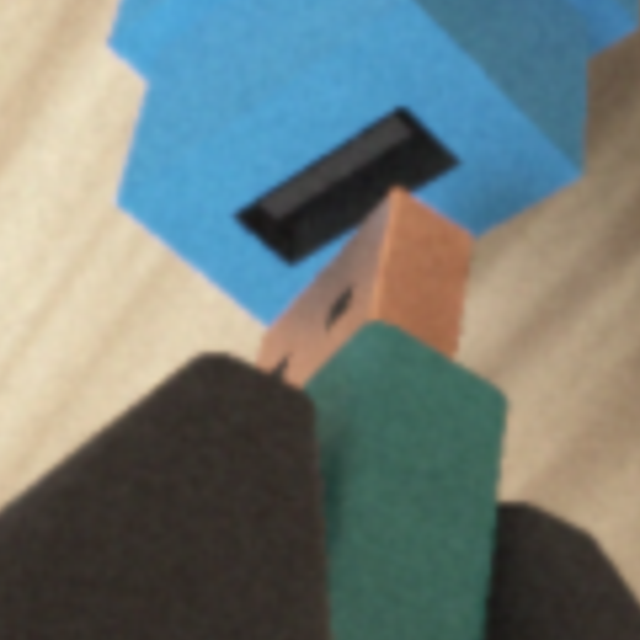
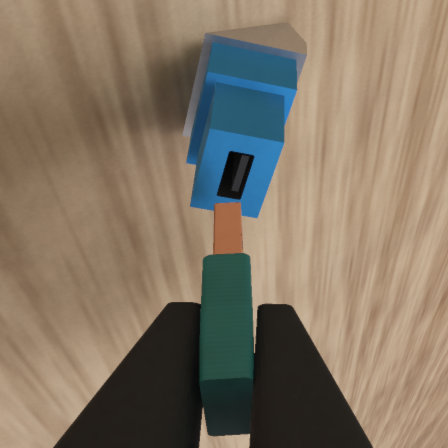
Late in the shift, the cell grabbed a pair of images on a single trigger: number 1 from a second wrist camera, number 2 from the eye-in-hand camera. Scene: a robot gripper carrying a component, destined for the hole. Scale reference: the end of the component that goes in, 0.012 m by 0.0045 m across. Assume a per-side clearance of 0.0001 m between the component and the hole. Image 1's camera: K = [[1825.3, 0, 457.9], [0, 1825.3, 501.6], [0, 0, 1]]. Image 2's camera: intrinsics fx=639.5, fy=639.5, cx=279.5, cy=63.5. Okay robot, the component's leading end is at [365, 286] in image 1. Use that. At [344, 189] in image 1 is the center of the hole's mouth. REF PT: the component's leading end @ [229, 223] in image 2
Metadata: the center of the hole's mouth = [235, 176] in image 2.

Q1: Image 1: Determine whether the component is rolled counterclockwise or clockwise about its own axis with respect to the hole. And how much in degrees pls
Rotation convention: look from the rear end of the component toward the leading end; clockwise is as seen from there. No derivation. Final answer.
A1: 14° counterclockwise
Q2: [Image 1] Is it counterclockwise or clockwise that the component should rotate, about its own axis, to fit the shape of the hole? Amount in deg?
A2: 14° clockwise
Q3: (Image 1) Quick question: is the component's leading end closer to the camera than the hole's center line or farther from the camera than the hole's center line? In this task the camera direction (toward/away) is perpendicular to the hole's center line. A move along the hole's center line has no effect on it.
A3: closer
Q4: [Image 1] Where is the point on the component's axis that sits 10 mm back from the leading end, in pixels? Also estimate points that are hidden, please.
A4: [335, 432]
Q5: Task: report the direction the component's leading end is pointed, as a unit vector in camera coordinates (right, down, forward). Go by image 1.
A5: [0.10, -0.72, 0.68]
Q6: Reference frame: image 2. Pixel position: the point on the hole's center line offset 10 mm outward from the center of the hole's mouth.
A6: [231, 219]
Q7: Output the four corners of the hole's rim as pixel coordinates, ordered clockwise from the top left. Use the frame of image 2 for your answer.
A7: [229, 150], [255, 155], [240, 200], [216, 195]
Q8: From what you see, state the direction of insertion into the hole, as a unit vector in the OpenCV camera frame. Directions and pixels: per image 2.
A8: [0.00, -0.59, 0.80]
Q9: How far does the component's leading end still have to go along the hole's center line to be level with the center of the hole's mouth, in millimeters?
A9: 8.9 mm
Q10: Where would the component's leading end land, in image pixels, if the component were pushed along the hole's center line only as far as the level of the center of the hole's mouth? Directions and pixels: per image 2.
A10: [232, 185]
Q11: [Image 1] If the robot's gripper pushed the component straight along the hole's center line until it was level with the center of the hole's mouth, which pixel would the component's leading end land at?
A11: [381, 164]
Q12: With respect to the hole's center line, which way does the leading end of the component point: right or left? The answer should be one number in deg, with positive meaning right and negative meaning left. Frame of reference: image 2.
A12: -4
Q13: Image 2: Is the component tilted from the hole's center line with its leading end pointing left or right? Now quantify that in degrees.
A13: 4° left
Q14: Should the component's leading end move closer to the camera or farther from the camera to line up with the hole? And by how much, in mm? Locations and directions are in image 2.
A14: 2.6 mm closer
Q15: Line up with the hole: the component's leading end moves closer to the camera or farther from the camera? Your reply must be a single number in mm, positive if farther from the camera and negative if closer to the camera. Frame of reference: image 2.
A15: -2.6
